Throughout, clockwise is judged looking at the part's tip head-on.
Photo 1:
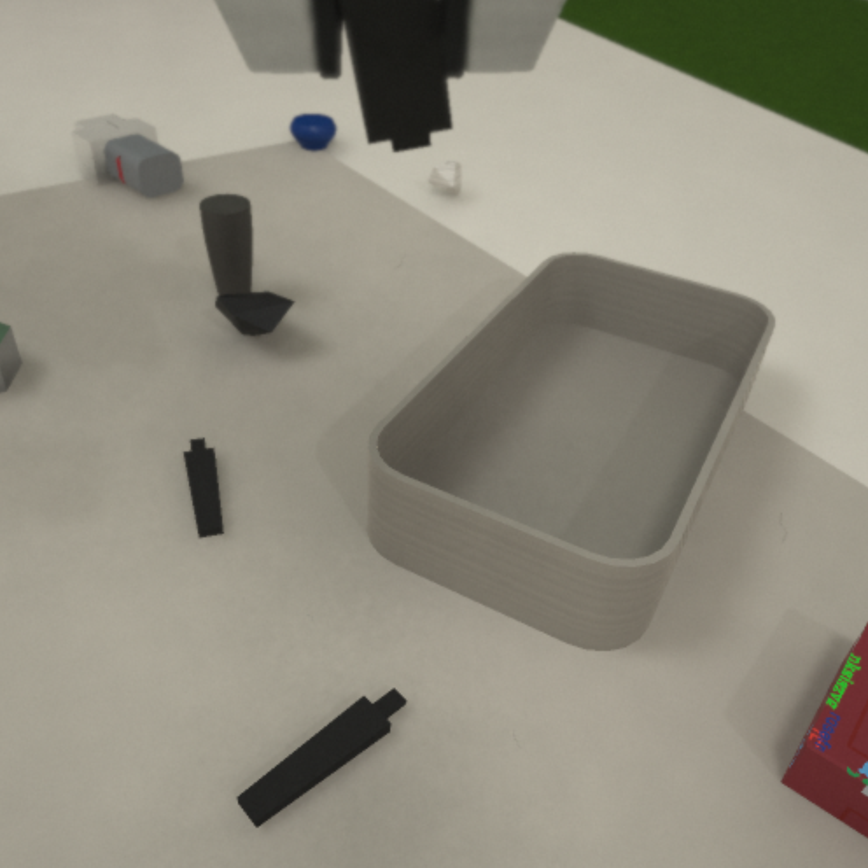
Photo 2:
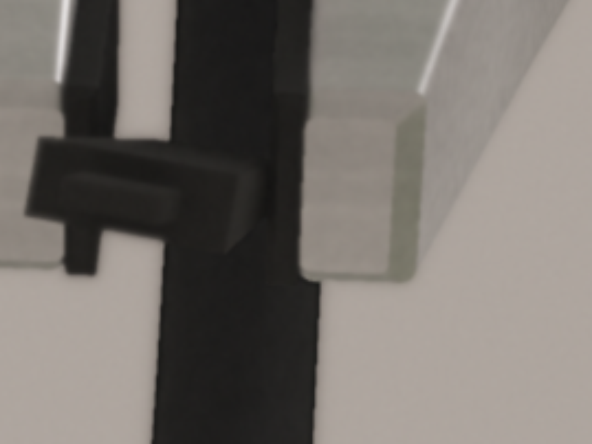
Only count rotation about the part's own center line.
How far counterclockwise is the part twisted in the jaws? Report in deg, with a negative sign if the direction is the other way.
-8
